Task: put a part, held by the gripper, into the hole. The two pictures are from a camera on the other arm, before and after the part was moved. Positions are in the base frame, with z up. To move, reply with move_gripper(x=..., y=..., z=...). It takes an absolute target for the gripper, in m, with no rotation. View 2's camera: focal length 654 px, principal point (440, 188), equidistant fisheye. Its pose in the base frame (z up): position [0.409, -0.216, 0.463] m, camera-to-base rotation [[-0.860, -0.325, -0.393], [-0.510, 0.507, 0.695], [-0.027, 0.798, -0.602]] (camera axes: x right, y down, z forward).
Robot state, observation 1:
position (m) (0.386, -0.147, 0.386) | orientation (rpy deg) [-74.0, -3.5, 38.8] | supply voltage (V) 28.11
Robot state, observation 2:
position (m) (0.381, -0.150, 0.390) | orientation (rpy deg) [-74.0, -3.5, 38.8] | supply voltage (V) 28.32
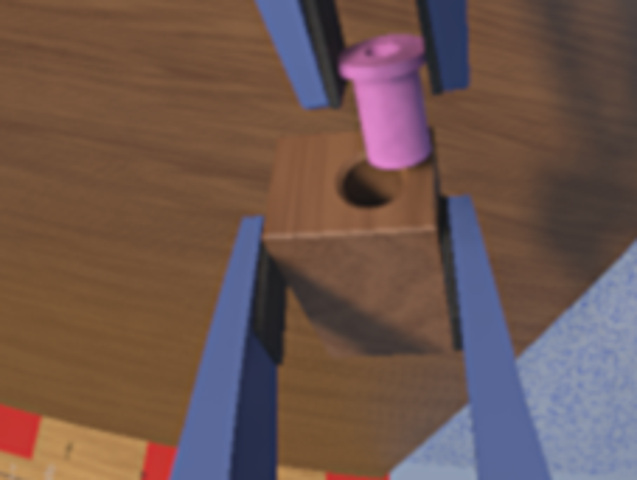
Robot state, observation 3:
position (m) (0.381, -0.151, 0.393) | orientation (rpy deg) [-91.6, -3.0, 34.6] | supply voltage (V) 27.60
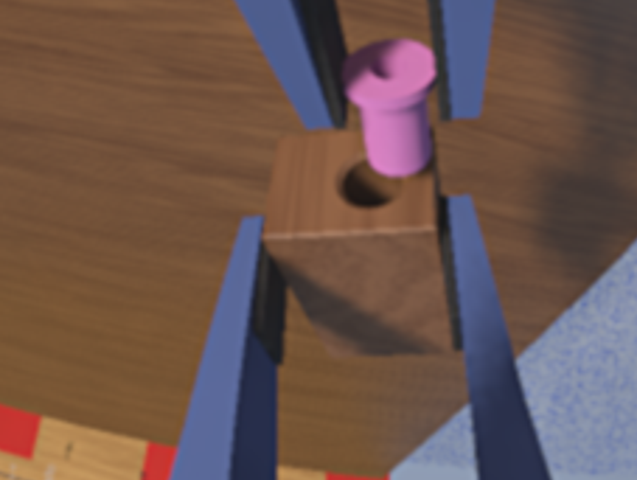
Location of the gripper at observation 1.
(0.386, -0.147, 0.386)
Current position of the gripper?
(0.381, -0.151, 0.393)
